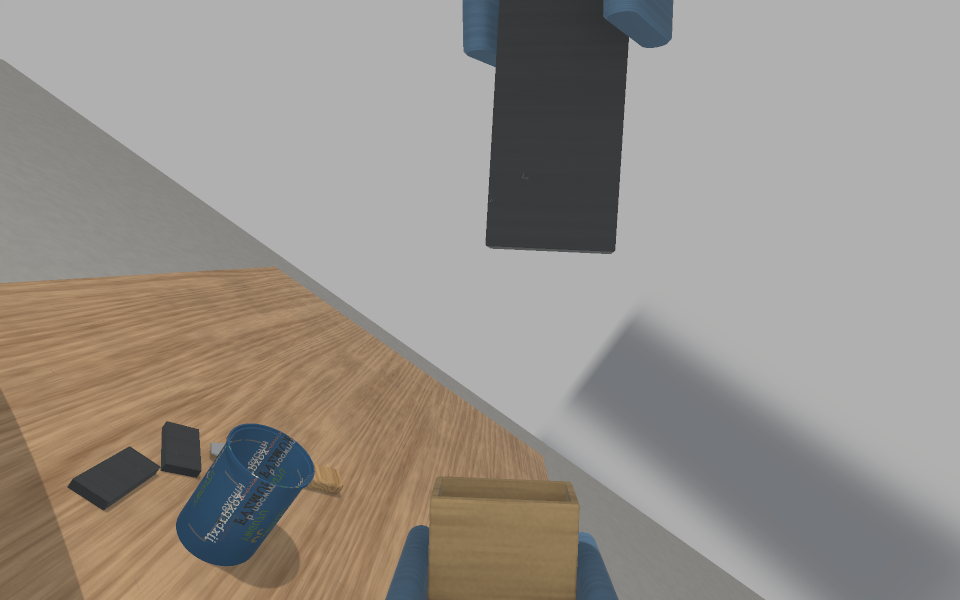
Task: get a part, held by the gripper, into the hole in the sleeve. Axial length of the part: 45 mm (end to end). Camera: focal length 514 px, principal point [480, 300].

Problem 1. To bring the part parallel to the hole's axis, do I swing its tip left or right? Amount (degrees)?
1.4° right
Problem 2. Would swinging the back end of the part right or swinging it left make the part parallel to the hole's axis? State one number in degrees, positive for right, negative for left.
-1.4
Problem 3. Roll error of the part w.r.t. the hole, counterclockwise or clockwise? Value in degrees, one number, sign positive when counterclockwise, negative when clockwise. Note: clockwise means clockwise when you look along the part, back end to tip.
-7.3
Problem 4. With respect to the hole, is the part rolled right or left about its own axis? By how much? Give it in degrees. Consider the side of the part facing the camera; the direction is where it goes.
7.3° left
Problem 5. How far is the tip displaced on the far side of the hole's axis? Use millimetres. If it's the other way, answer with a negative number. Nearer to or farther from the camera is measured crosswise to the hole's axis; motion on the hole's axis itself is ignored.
-1
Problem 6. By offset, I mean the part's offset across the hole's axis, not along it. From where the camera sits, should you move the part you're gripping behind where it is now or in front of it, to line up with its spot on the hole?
Behind
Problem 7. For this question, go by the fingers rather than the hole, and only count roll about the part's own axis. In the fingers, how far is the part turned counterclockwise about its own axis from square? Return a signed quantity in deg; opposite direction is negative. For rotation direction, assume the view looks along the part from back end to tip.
27.4
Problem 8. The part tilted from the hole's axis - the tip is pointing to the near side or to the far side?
Near side
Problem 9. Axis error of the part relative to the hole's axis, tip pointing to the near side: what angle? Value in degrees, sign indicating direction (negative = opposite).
2.4
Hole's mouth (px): [504, 489]
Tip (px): [549, 250]
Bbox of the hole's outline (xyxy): [437, 478, 571, 501]
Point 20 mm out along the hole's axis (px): [507, 386]
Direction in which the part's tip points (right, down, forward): [-0.06, 1.00, 0.03]
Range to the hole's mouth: 10.5 cm
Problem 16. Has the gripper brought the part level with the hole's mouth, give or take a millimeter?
No
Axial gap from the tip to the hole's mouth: 46 mm
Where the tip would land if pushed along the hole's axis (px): [540, 494]
